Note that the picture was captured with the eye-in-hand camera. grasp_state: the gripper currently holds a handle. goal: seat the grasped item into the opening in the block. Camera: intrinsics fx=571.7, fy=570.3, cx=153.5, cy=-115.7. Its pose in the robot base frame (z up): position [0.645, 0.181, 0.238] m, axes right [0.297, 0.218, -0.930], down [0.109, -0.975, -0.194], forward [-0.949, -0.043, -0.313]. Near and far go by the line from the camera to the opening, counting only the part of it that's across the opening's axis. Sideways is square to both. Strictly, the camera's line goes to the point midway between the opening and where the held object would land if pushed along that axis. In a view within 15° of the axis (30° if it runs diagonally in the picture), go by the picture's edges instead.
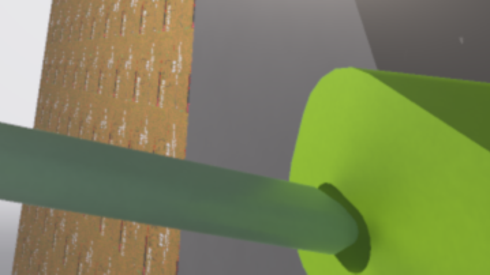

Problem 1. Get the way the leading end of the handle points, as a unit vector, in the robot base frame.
[0.02, -0.13, -0.99]
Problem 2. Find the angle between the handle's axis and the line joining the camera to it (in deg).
49
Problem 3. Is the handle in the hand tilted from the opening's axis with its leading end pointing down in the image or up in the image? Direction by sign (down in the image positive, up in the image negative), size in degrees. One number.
7
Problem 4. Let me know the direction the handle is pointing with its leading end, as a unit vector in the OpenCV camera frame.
[0.90, 0.33, 0.30]
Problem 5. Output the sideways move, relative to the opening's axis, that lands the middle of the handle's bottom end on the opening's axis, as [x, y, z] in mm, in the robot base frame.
[-1.1, -1.2, 0.0]
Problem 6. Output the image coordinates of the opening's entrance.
(339, 225)
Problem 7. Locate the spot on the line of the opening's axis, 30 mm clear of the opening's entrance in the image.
(141, 224)
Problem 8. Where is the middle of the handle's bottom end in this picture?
(343, 223)
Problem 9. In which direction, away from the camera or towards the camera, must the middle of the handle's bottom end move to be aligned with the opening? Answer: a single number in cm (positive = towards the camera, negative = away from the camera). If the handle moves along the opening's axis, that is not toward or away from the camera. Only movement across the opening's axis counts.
-0.15
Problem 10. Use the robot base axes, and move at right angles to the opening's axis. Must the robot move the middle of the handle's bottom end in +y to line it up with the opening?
no
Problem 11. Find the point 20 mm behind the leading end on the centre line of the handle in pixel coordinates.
(220, 199)
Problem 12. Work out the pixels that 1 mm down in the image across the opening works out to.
8.3
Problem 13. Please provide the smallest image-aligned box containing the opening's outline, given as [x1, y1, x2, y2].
[312, 183, 370, 273]
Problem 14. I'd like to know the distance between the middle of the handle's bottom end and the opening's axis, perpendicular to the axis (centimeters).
0.16
